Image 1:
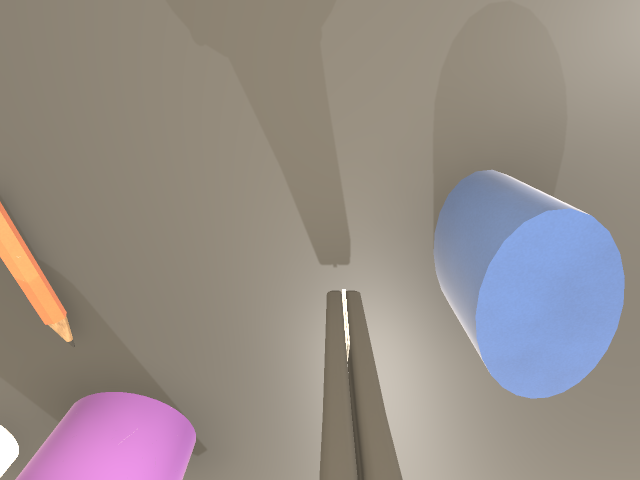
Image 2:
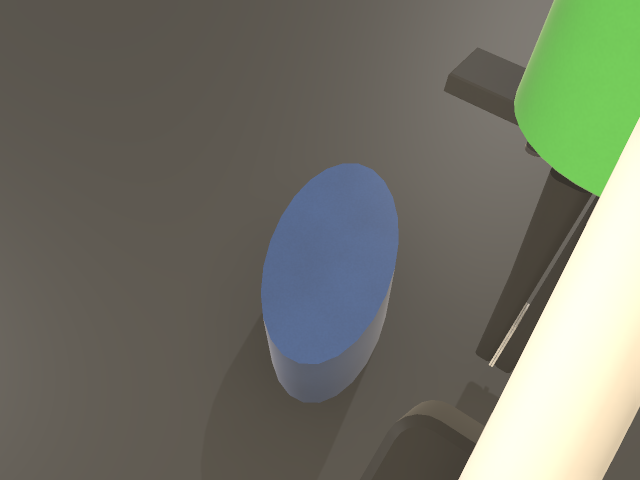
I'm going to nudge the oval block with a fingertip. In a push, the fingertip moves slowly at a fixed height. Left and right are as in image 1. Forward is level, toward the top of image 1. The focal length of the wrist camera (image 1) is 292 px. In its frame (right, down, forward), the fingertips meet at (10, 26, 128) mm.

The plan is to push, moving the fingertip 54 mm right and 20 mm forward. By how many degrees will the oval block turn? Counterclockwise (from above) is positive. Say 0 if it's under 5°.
-18

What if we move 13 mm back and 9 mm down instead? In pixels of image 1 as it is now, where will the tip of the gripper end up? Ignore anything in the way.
(340, 305)

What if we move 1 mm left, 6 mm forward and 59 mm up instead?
(356, 431)

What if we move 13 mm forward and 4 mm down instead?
(343, 268)
